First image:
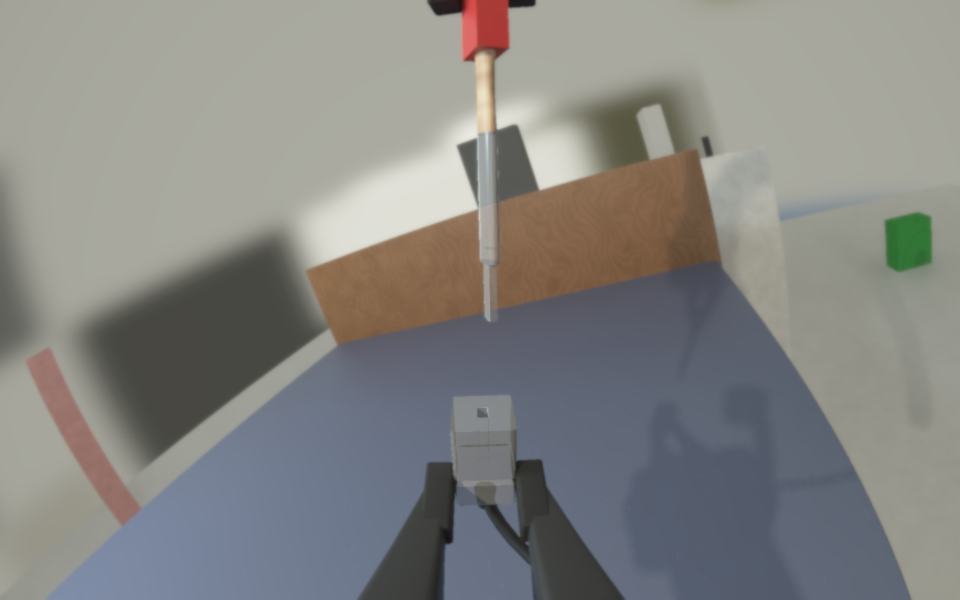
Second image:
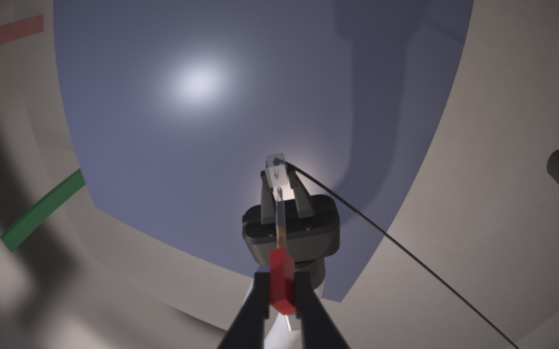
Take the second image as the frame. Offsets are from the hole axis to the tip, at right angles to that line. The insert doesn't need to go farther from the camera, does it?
Yes, it does.
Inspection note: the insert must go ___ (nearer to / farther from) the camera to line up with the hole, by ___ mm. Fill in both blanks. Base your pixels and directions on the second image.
Farther from, 3.4 mm
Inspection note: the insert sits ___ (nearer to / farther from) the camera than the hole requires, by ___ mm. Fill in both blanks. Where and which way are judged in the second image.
Nearer to, 3.4 mm
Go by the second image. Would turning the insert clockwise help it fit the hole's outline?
Yes.
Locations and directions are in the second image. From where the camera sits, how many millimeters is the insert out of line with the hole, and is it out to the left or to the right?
1.9 mm, to the right
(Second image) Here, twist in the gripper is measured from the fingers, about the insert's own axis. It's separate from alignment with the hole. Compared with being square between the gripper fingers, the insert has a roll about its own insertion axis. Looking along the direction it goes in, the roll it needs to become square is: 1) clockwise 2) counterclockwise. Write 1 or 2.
1
